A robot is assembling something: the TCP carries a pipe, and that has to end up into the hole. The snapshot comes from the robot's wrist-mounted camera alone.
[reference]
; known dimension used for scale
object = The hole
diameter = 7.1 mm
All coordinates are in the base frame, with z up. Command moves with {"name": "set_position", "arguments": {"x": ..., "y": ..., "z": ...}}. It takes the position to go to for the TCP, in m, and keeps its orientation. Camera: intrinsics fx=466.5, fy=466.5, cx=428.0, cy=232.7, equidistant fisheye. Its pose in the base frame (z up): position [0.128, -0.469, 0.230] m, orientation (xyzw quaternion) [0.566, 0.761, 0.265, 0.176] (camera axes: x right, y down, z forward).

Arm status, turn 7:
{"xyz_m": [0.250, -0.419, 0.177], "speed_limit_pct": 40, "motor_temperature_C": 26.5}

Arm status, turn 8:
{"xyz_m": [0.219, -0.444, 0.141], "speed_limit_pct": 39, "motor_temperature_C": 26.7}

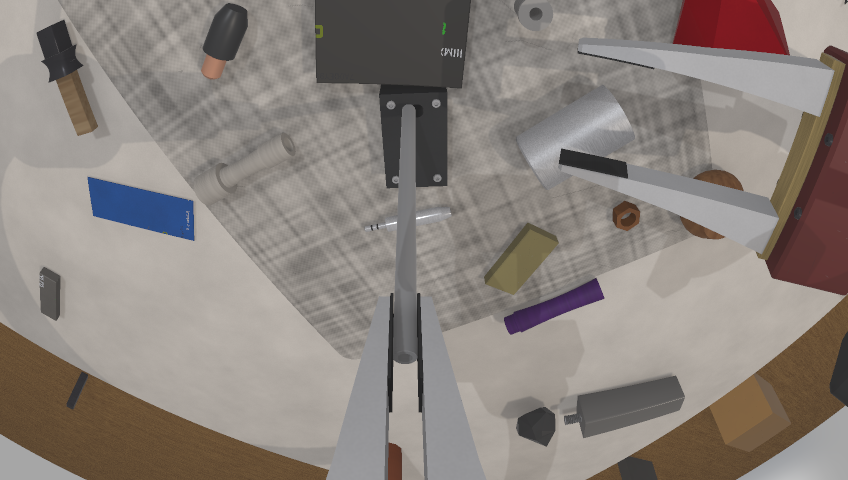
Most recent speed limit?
39%

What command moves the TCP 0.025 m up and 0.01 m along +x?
{"name": "set_position", "arguments": {"x": 0.229, "y": -0.444, "z": 0.166}}

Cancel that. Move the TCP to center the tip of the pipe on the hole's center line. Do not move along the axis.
{"name": "set_position", "arguments": {"x": 0.219, "y": -0.440, "z": 0.141}}

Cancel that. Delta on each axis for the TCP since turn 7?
[-0.031, -0.025, -0.036]
